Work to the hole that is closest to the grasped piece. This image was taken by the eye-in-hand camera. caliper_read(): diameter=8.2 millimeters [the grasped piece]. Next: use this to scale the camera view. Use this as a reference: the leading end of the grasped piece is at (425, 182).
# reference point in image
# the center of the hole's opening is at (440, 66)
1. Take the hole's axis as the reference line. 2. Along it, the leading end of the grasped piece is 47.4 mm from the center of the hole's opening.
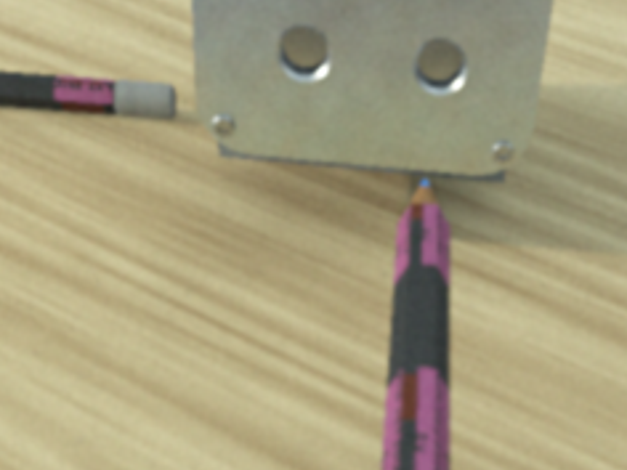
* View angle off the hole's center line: 20°
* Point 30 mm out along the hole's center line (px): (443, 129)
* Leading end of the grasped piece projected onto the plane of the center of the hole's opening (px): (422, 75)
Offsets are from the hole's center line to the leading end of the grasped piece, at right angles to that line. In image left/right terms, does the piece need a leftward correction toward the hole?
No
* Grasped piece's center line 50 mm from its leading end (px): (419, 343)
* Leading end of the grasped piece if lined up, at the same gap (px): (446, 172)
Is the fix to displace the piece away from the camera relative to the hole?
No
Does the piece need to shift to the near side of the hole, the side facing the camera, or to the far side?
near
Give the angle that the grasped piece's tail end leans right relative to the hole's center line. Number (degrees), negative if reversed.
-1
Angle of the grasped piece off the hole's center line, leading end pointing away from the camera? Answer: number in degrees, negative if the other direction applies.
0
